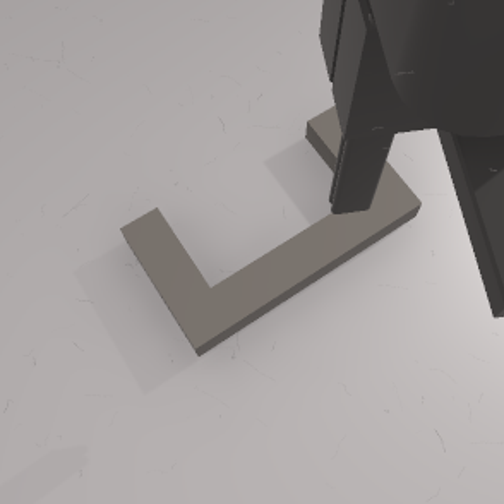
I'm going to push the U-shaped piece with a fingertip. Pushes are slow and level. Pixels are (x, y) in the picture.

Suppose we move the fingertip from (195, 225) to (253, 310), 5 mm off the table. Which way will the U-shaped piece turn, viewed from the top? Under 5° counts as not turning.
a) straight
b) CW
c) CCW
c
